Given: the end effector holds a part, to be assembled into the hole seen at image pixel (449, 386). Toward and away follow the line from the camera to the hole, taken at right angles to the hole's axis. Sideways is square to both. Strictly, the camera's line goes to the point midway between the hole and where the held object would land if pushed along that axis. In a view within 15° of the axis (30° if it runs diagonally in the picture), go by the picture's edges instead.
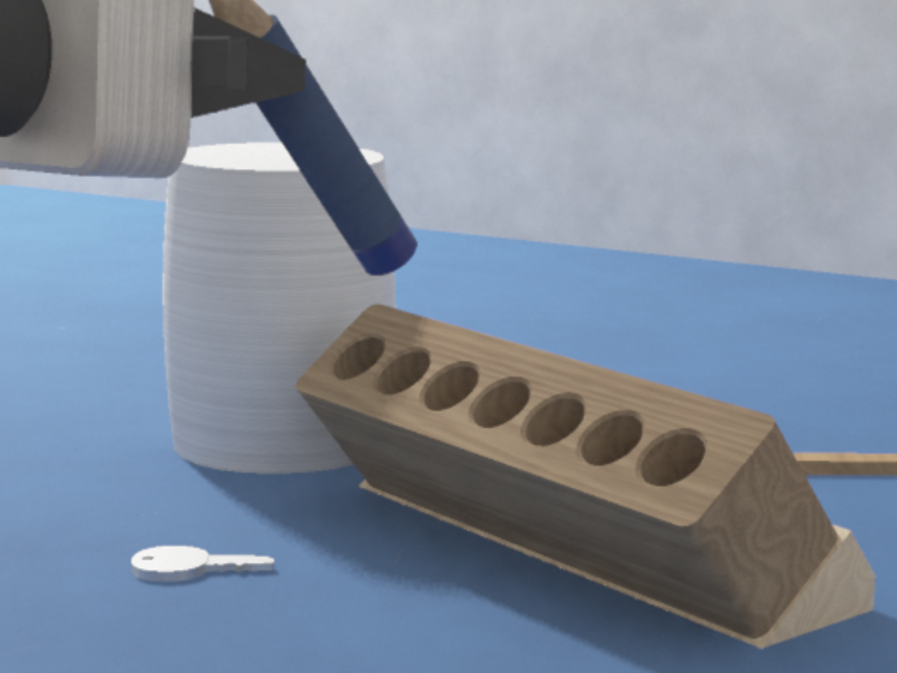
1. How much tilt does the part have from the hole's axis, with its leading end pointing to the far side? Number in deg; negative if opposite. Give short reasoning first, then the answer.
If it were straight, the part would be seen about 60° from end-on
It's seen about 63° from end-on
Its rear end leans 63 - 60 = 3° to the far side, so its leading end points to the near side
Answer: -3

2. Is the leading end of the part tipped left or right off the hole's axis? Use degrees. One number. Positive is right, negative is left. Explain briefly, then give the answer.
Leading end at (392, 258)
50 mm back along its center line: (309, 128)
If it were straight, that would be at (307, 132)
The difference has a component of 4.0 px right
At about 3.46 px/mm, that's 4.0 / 3.46 = 1.2 mm
Its rear end leans asin(1.2 / 50) = 1° that way, so its leading end points left
Answer: -1

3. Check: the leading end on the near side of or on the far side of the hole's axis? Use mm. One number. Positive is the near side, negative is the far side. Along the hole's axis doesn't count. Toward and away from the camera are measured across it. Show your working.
Leading end at (392, 258), hole at (449, 386)
Gap along the axis ≈ 46.8 mm
Pushed straight in, it lands at (464, 364)
Its miss has a component of 9.5 px to the far side
Scale that way ≈ 1.74 px/mm
Offset = 9.5 / 1.74 = 5.5 mm
Answer: -5.5

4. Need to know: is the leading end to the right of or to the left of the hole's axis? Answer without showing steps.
right

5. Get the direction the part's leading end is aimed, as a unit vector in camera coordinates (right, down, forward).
[0.42, 0.71, 0.56]

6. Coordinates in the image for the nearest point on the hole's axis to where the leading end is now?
(376, 279)
